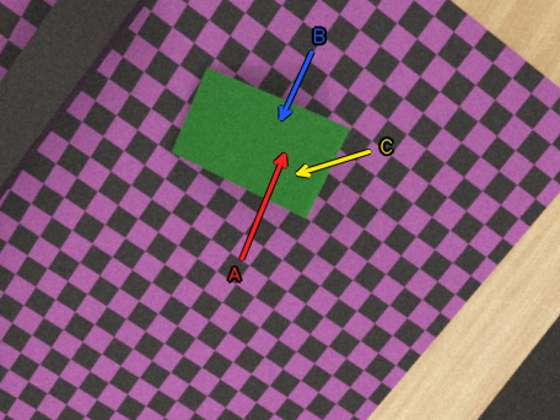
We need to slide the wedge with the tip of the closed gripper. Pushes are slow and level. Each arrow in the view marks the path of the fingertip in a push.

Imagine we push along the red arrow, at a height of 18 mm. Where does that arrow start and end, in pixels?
From (241, 258) to (284, 155)

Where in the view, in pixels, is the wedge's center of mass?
(272, 148)

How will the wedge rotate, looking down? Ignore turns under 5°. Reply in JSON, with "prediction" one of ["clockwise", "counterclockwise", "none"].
{"prediction": "counterclockwise"}
